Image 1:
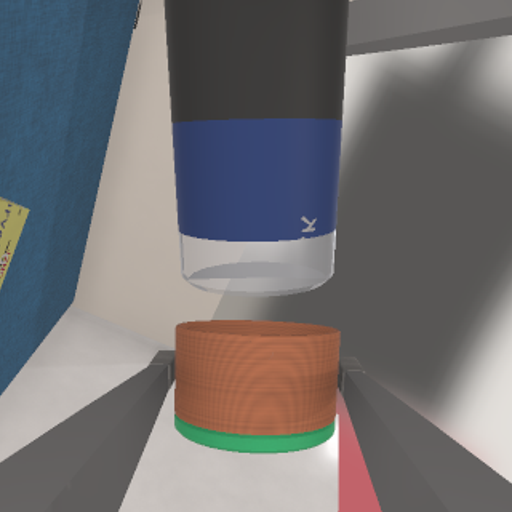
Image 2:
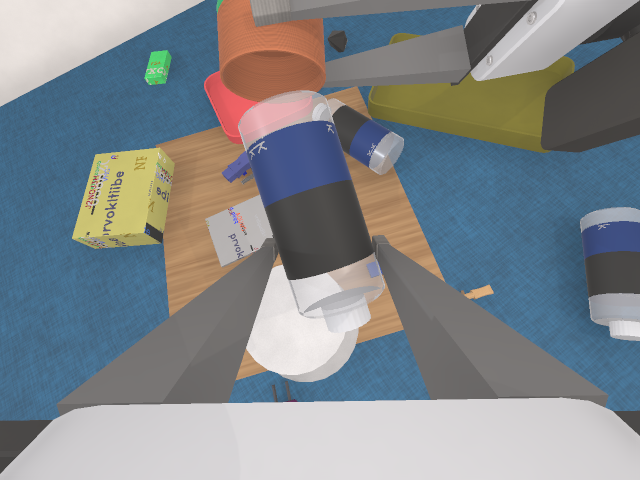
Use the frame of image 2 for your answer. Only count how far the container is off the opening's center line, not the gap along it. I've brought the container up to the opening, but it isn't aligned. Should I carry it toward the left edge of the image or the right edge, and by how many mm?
The left edge, 3.2 mm

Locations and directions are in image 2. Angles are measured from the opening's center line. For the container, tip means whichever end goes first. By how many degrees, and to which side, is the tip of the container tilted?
15° to the left
